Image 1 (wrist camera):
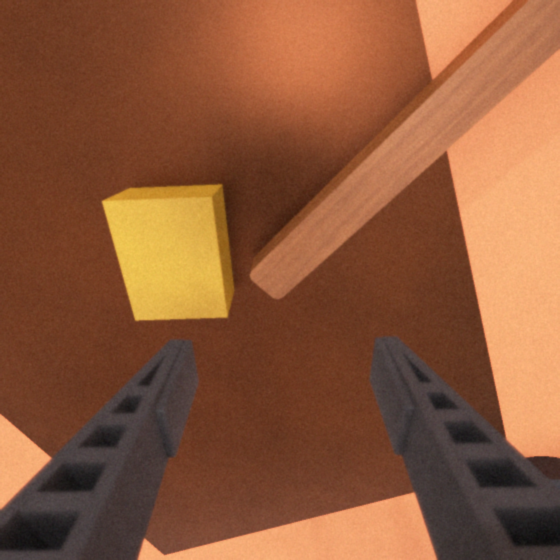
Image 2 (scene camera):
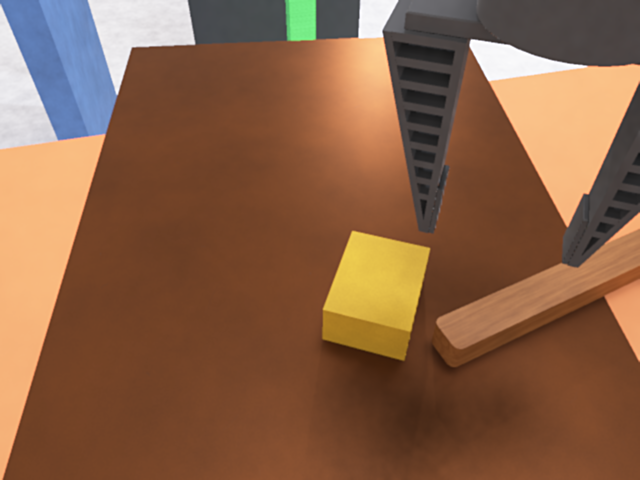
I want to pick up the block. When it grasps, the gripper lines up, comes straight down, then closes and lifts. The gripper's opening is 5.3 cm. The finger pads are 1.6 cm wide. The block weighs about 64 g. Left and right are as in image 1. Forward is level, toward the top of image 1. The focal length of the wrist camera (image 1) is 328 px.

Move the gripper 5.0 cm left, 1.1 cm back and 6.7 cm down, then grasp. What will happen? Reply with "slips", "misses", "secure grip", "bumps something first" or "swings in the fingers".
secure grip
